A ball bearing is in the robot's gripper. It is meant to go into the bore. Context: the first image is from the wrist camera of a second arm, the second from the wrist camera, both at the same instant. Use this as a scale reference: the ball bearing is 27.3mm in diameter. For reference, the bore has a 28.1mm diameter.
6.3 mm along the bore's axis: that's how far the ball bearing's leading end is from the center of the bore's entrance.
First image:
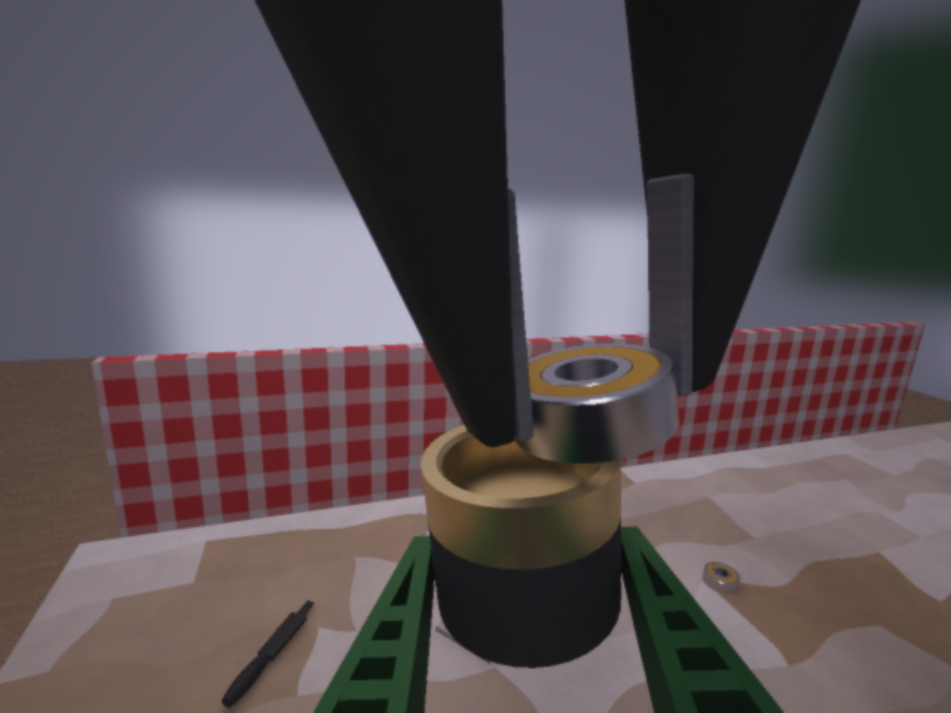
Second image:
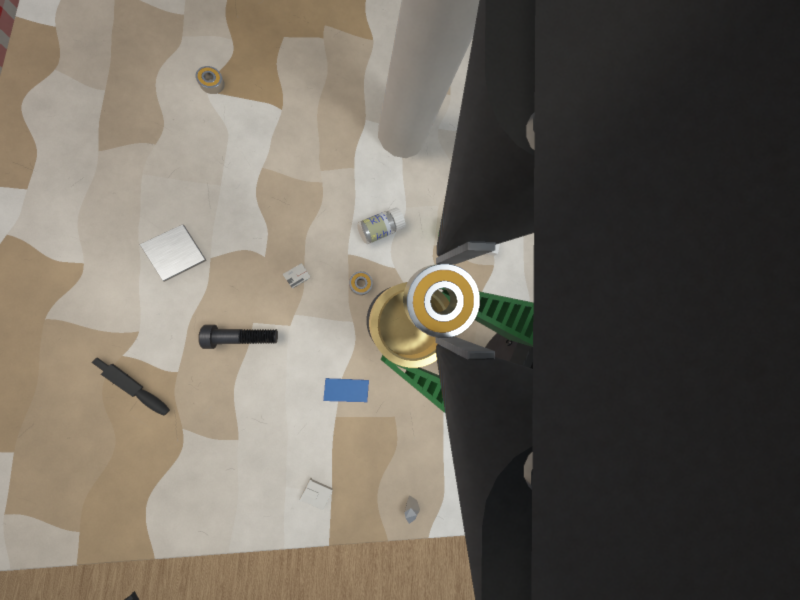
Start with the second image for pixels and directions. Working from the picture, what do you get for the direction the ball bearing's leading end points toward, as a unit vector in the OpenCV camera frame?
[-0.14, -0.08, 0.99]

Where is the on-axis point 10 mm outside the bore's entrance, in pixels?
[419, 326]

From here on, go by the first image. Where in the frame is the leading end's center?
[592, 422]

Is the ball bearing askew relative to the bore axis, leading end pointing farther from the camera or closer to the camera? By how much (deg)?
farther, 1 degree

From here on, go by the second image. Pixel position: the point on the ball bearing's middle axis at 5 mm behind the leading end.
[440, 300]

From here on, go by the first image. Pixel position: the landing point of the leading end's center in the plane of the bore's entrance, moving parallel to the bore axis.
[593, 456]

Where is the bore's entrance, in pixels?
[519, 452]

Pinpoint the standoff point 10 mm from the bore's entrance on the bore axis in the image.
[515, 400]

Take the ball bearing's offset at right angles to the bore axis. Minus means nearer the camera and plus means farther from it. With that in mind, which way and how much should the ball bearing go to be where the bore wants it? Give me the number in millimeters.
+1.7 mm

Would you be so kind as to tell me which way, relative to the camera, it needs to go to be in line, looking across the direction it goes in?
Away from the camera

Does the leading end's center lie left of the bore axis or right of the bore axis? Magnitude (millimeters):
right, 12.8 mm

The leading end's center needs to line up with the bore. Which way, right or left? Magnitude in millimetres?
left, 12.8 mm

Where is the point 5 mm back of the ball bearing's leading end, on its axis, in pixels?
[588, 395]

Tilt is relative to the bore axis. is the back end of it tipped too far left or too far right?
left

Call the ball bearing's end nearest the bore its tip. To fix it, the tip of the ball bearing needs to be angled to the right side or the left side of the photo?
It needs to be angled to the left side.

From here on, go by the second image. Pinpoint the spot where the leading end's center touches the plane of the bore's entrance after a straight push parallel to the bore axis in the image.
[432, 299]

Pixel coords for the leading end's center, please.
[437, 299]

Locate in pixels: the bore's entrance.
[414, 324]

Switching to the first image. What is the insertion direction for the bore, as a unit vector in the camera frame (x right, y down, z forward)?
[0.08, 0.96, 0.28]
